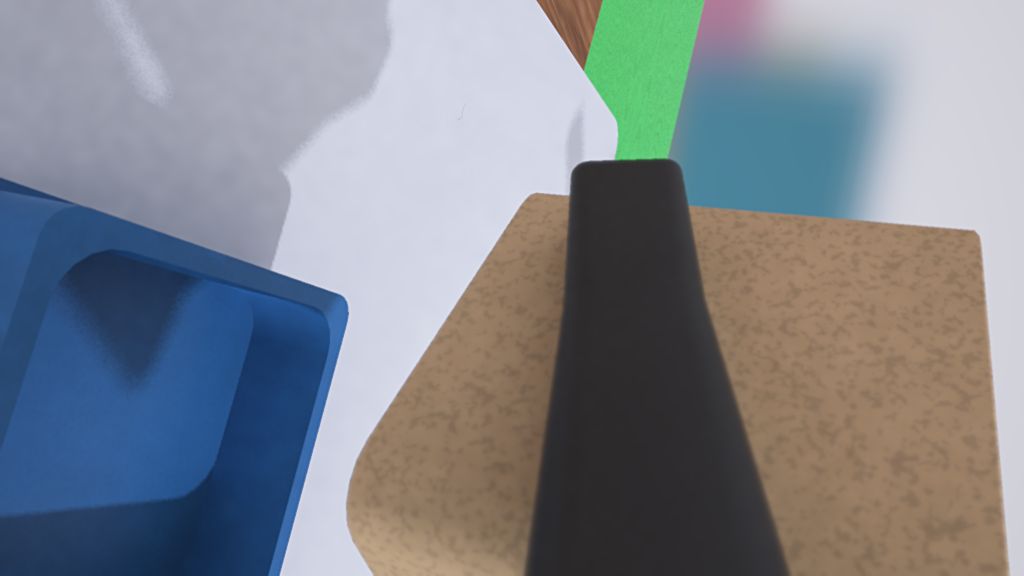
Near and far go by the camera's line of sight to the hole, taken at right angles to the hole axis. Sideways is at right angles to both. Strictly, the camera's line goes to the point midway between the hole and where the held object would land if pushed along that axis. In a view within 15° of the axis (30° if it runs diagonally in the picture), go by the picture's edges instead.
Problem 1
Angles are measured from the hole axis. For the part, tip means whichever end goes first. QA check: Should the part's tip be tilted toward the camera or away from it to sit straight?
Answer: The tip should be tilted 3° toward the camera.

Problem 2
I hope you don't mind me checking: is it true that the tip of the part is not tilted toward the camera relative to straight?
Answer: Yes

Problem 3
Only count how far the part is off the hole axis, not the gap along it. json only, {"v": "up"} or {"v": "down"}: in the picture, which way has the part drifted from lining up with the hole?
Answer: {"v": "up"}

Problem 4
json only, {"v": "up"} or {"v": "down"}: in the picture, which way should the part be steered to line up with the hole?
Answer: {"v": "down"}

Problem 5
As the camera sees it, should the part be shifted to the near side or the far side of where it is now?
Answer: the near side

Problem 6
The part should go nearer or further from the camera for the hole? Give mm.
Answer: Nearer, 7 mm.
